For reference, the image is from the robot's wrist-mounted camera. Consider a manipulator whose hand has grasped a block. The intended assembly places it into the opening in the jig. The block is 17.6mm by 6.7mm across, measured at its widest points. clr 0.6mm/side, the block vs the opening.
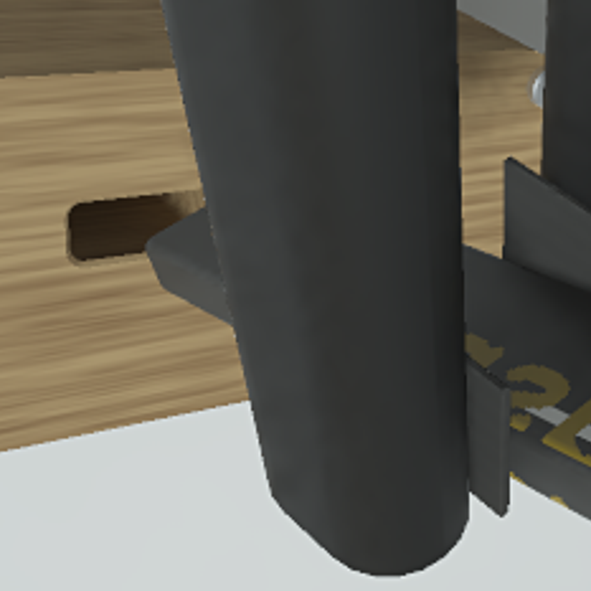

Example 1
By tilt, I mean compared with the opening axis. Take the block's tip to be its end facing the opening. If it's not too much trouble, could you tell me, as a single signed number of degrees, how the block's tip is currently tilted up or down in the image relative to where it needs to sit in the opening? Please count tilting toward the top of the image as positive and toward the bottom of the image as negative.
-6°

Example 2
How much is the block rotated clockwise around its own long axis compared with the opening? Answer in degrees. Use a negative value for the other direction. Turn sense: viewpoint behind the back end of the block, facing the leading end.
-20

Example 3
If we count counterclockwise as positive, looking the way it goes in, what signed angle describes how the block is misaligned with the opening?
20°

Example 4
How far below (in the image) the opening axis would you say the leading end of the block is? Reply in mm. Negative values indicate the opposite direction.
-10
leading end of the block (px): (219, 228)
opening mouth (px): (146, 226)
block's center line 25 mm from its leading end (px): (356, 291)
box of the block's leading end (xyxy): [140, 164, 291, 294]
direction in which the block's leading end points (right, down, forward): [-0.69, -0.32, 0.65]
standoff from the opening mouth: 23 mm
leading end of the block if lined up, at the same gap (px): (221, 307)
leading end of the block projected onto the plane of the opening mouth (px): (141, 152)
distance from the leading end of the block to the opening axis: 10 mm
